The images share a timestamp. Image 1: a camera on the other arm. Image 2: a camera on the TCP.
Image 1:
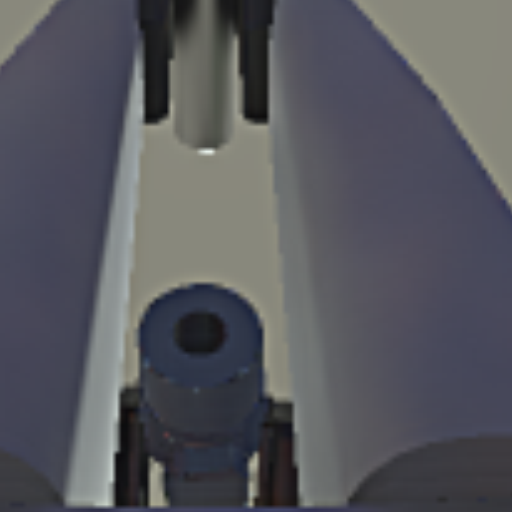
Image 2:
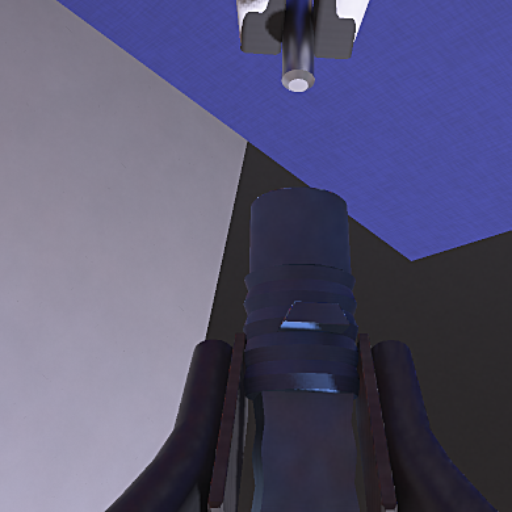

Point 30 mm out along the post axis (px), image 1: (202, 321)
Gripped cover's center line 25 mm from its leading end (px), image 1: (203, 427)
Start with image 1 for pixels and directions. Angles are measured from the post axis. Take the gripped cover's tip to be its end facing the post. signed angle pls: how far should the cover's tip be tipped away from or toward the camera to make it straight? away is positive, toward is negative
+7°
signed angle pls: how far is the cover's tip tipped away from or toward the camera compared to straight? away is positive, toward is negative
-7°
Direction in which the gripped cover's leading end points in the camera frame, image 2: [-0.01, -0.85, 0.52]
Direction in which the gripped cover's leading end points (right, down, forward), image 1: [-0.02, -0.75, -0.66]
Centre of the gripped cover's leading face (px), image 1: (200, 333)
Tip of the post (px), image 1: (204, 139)
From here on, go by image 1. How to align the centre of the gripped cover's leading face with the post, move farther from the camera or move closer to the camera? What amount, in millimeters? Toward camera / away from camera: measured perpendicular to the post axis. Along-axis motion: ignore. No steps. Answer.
3.0 mm farther
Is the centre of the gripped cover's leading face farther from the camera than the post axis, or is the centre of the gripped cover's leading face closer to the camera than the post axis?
Closer
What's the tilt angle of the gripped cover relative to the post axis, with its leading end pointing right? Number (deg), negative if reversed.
-1
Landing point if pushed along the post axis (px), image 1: (201, 158)
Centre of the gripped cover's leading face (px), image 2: (298, 207)
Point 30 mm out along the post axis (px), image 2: (299, 223)
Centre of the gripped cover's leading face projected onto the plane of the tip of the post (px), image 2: (298, 74)
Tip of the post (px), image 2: (298, 85)
